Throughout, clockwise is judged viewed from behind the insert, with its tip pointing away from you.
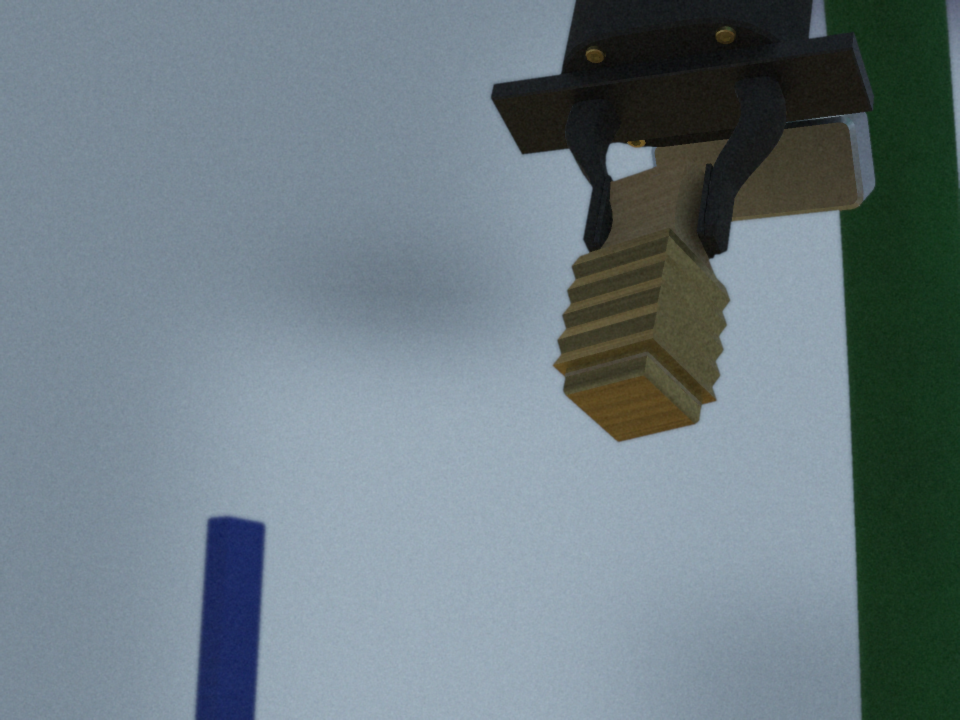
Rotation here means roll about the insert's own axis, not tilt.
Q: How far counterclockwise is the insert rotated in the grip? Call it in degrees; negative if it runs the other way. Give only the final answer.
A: -16
